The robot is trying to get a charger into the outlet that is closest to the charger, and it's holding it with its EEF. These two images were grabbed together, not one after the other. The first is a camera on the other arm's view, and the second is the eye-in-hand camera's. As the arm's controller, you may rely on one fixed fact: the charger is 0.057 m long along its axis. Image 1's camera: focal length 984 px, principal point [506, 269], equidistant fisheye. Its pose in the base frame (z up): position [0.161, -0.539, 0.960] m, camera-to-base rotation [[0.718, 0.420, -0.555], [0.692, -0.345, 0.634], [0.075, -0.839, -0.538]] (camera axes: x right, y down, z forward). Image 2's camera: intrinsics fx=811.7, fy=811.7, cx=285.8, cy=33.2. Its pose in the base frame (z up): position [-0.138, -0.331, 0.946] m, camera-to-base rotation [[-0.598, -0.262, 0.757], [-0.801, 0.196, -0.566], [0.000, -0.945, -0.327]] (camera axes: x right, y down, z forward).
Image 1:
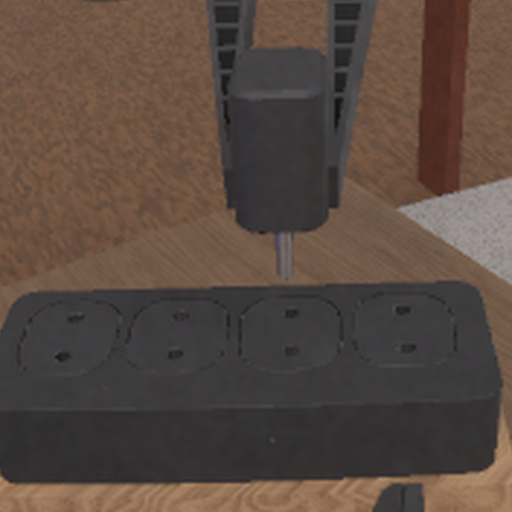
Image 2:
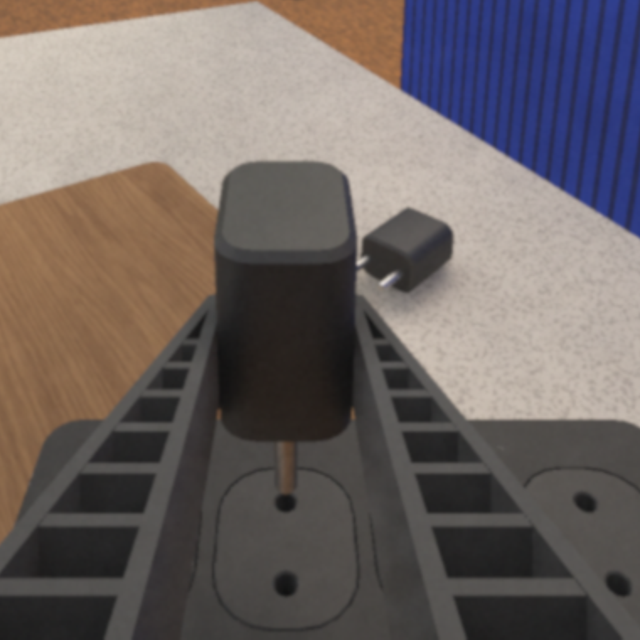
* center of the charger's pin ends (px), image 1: [286, 257]
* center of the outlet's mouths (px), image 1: [290, 331]
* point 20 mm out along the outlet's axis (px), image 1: [286, 274]
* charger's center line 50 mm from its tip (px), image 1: [279, 92]
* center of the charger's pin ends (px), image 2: [285, 446]
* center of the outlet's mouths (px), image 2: [285, 540]
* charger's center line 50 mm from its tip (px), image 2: [285, 233]
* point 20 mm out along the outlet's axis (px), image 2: [285, 468]
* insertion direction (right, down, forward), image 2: [0.00, 0.95, 0.33]
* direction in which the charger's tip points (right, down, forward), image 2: [0.00, 0.95, 0.33]
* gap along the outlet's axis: 26 mm
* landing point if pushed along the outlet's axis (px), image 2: [285, 540]
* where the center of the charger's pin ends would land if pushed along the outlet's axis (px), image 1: [290, 331]

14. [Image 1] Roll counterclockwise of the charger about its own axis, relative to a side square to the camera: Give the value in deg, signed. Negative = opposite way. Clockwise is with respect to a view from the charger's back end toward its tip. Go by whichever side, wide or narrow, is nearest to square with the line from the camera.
-3.1

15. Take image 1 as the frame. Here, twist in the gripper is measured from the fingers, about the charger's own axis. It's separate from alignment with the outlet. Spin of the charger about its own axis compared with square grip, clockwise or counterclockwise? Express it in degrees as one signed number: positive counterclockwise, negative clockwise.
0.0

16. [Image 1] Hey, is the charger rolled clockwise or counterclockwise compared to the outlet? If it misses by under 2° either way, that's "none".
none
